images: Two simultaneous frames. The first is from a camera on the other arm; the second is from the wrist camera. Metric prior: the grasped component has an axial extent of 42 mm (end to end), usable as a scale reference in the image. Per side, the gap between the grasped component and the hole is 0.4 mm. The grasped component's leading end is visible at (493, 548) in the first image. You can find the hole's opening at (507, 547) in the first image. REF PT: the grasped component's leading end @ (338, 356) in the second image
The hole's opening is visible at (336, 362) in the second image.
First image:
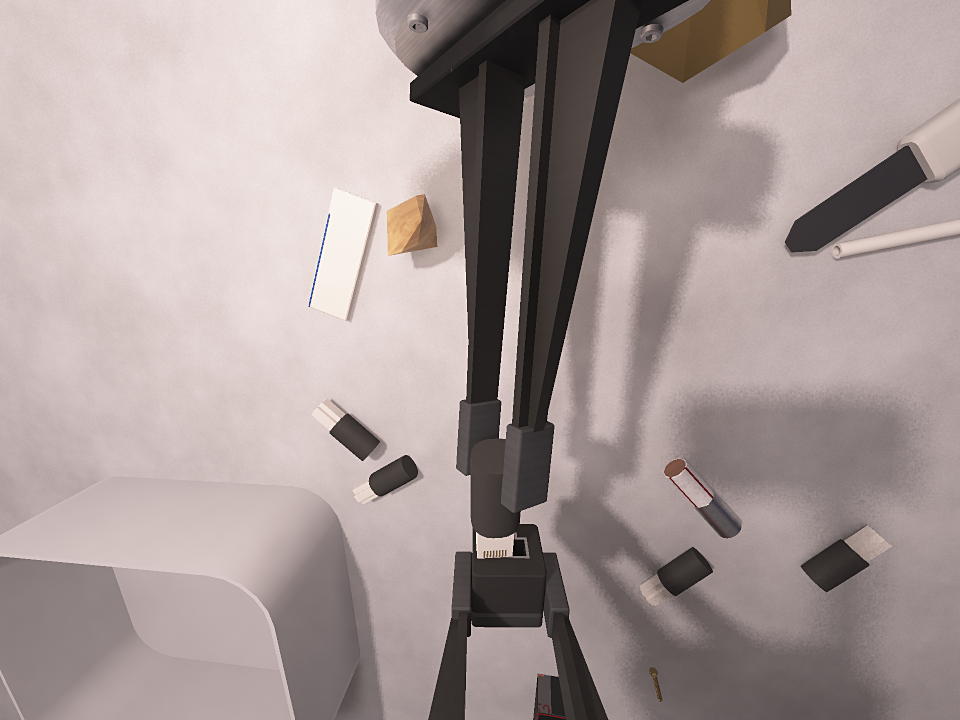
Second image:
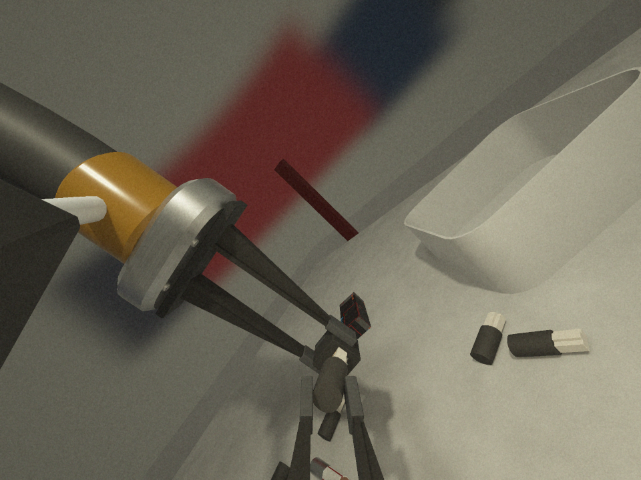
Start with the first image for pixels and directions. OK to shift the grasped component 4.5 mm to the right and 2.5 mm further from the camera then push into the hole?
No. Swing the grasped component's back end 11° further from the camera, pivoting on its tip. Turn it 4° clockwise, as seen from its back end. Then make that move, and slide it straight in.
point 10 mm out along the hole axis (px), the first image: (508, 523)
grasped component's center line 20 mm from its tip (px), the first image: (495, 508)
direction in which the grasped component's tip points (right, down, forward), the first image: [-0.01, 0.87, 0.50]
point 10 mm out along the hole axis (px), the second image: (336, 372)
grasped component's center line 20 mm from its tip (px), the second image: (333, 373)
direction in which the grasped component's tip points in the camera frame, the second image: [0.20, -0.06, 0.98]
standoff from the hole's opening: 1.3 mm
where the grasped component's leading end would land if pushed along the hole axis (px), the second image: (338, 355)
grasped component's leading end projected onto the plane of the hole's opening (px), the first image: (493, 552)
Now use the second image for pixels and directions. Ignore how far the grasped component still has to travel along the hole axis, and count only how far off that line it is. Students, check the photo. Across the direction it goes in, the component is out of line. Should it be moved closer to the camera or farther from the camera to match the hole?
Farther
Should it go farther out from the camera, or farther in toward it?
Farther out from the camera, 5.0 mm.
